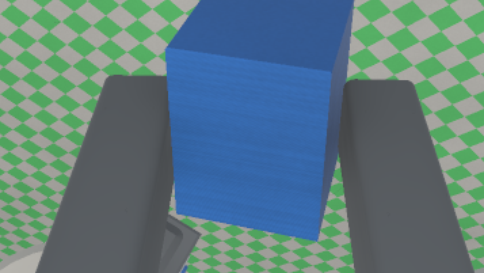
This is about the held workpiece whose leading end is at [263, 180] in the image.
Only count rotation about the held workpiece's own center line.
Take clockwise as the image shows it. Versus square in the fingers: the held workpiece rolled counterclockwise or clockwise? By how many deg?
13.6° clockwise
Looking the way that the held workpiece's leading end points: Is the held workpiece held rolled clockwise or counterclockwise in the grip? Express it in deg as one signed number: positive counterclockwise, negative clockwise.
-13.6
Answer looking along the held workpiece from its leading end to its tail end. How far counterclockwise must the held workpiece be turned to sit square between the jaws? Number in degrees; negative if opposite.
-13.6
